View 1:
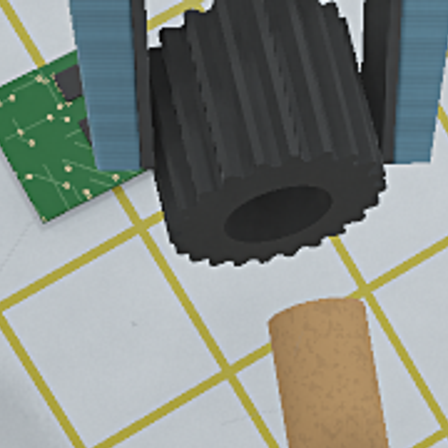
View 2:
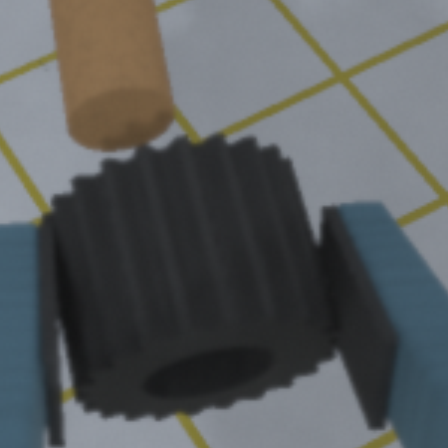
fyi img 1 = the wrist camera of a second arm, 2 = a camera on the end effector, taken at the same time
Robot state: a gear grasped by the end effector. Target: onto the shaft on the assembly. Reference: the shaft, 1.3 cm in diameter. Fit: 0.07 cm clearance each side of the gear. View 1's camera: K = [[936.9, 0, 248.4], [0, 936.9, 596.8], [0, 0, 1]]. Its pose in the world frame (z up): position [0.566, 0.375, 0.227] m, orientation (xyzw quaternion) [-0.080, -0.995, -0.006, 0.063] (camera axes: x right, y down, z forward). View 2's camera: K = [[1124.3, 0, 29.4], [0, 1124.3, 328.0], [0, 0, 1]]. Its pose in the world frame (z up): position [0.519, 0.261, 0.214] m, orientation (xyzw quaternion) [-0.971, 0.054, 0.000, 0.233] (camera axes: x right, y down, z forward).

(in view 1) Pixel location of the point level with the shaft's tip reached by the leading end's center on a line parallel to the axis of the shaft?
(294, 314)
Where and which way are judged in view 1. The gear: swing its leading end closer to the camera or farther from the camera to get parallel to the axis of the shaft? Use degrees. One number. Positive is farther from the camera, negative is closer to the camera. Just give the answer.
1
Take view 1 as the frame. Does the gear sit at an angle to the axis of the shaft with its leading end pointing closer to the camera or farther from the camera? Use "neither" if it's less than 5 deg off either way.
neither
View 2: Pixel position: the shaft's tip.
(121, 121)
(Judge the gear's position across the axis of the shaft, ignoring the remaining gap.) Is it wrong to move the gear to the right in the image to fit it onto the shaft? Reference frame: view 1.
No
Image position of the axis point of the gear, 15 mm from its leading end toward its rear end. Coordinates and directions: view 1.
(250, 106)
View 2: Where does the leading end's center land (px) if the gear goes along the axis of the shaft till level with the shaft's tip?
(149, 109)
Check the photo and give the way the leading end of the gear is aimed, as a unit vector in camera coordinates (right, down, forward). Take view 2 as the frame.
[-0.17, -0.91, 0.38]
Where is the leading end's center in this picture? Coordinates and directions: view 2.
(166, 205)
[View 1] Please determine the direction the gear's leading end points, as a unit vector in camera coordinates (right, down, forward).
[0.23, 0.97, -0.05]
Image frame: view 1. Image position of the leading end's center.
(277, 215)
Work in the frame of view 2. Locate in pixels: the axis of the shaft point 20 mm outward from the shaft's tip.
(146, 269)
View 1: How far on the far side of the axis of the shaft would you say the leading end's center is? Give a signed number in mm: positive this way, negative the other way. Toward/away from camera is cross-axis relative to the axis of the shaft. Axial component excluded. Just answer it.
-2
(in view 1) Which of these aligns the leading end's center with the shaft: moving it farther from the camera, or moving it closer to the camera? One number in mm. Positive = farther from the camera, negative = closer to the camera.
2
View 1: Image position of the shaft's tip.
(316, 315)
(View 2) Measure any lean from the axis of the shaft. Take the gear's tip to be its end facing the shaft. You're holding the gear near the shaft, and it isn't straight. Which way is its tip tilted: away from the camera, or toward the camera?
toward
